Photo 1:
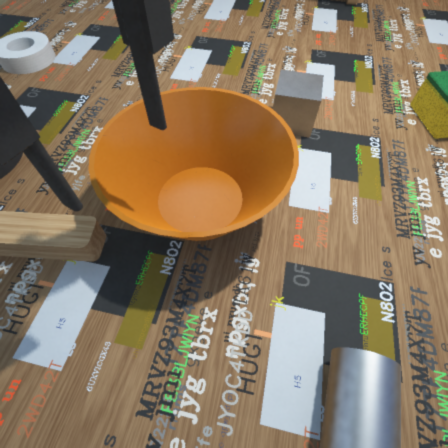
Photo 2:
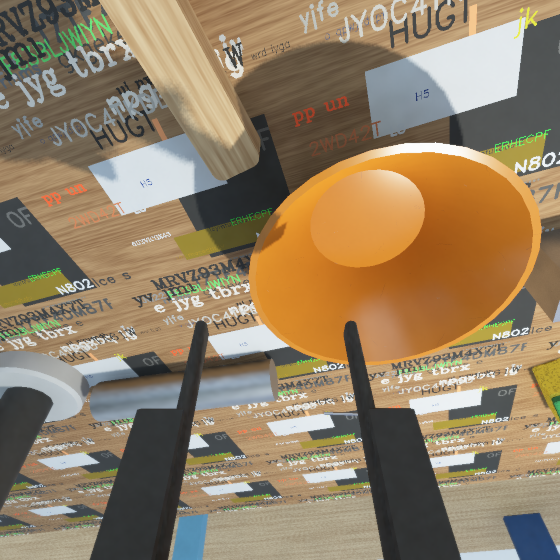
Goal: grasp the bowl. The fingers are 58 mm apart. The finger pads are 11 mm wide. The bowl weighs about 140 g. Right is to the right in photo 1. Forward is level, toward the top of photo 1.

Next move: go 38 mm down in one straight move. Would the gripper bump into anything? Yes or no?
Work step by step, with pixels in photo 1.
Path of the gripper's tip: (120, 162) to (138, 207)
Height above the table: 94 mm to 55 mm
Nothing is in the way.
Answer: No
